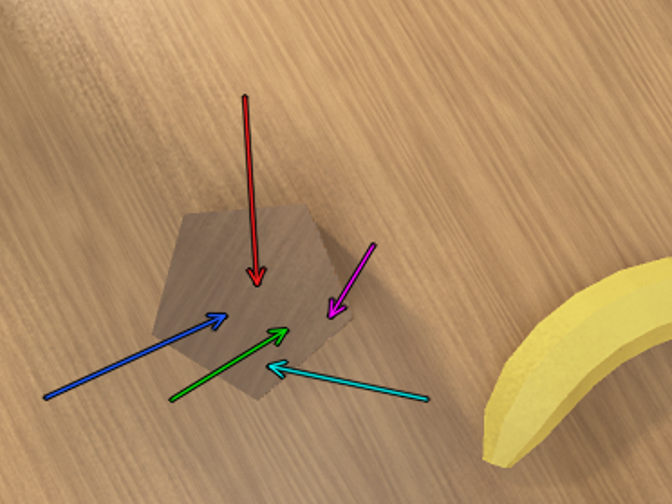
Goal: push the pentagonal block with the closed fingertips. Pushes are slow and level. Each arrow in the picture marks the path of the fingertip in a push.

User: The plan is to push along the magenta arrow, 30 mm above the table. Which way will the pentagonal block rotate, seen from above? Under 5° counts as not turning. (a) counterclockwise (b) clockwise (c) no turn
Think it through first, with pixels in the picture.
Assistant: The push goes from (373, 245) to (330, 316).
In the picture, it goes mostly down.
The center of mass is at (259, 295).
The push's line passes right of the center of mass.
Pushing down, right of the center of mass, turns it clockwise.
Answer: b
